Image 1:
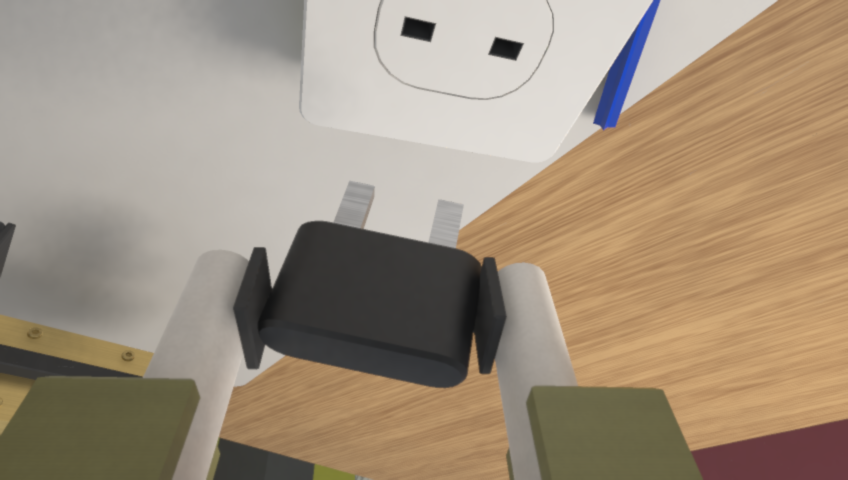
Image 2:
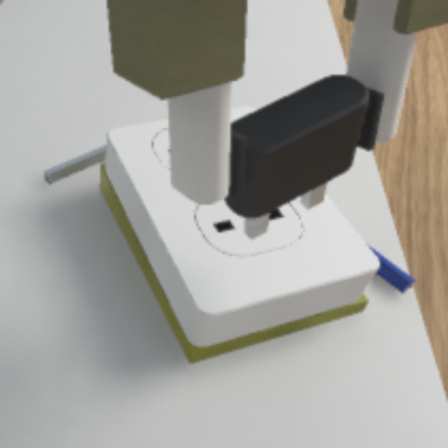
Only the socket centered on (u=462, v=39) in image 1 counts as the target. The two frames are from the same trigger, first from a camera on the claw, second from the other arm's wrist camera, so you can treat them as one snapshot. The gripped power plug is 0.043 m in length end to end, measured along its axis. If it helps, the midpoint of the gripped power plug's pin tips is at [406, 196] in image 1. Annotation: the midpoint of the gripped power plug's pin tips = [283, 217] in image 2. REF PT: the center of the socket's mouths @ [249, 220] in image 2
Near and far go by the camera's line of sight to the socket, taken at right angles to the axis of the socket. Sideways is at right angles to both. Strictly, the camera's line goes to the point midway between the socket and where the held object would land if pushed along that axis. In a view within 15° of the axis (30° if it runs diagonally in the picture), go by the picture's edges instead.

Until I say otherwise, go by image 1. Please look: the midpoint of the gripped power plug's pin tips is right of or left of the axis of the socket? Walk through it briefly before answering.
Tip at [406, 196], socket at [462, 39]
Gap along the axis ≈ 29.3 mm
Pushed straight in, it lands at [408, 114]
Its miss has a component of 56.2 px left
Scale that way ≈ 3.87 px/mm
Offset = 56.2 / 3.87 = 14.5 mm
Answer: Left

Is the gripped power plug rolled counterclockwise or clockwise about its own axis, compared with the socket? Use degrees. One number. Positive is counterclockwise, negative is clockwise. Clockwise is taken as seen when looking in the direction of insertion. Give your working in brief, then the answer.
Across its tip, its midline runs from [350, 184] to [463, 208]
Matched to the socket, that would run from [350, 179] to [461, 213]
So it's rolled about 8° counterclockwise
Answer: 8

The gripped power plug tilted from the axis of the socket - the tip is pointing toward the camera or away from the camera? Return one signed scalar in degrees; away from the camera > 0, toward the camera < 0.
3

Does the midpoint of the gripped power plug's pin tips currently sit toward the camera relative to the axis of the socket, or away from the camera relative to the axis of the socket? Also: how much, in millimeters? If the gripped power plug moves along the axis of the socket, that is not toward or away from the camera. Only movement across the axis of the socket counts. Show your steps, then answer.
Image 1: tip at [406, 196], socket at [462, 39]
Image 2: tip at [283, 217], socket at [249, 220]
Let g be the gap along the axis, d the offset away from image 1's camera, and s the offset to the right in image 1
s ≈ -14.5 mm
In image 1 it looks 34.2 mm out along the axis: 0.57 g + 0.82 d + 0.08 s = 34.2
In image 2 it looks 3.9 mm out along the axis: 0.72 g - 0.4 d + 0.57 s = 3.9
Solving: g = 29.5 mm, d = 22.6 mm
Answer: Away, 22.6 mm
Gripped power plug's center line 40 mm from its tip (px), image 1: [364, 344]
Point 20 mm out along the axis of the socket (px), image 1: [467, 95]
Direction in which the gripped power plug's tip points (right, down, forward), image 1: [0.18, -0.78, 0.60]
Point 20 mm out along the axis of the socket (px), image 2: [260, 182]
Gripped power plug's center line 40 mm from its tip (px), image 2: [296, 120]
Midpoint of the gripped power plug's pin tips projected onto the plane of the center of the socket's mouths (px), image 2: [262, 274]
